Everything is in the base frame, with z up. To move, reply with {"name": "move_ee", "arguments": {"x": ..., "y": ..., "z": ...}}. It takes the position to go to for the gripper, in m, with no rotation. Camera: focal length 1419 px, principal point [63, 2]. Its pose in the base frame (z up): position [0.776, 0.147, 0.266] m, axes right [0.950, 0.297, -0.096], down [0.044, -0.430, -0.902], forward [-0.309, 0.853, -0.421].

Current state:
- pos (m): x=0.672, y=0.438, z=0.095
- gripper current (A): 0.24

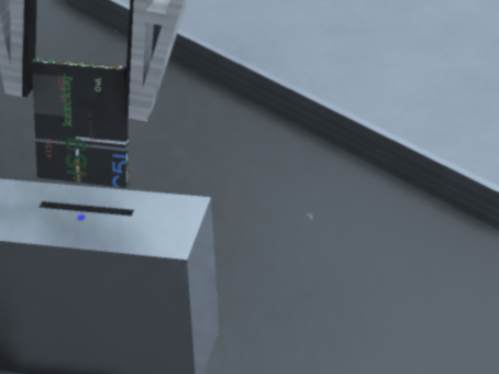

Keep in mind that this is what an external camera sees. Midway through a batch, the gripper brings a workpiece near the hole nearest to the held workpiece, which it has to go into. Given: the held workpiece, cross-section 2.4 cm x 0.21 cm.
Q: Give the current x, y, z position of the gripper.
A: x=0.672, y=0.438, z=0.095
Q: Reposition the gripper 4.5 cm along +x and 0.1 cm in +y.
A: {"name": "move_ee", "arguments": {"x": 0.717, "y": 0.439, "z": 0.095}}
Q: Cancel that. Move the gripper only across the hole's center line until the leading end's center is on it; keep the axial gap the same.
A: {"name": "move_ee", "arguments": {"x": 0.672, "y": 0.437, "z": 0.095}}
